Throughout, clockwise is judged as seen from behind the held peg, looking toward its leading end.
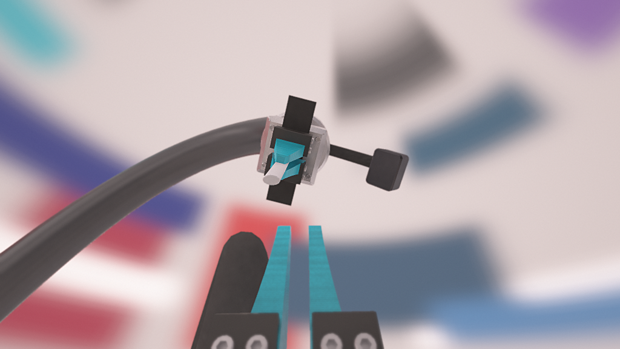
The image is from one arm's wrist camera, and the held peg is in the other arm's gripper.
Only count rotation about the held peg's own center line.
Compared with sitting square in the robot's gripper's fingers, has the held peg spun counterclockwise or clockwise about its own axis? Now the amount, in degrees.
clockwise, 10 degrees
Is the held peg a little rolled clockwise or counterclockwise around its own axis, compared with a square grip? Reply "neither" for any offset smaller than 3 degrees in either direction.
clockwise
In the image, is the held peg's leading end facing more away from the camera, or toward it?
toward
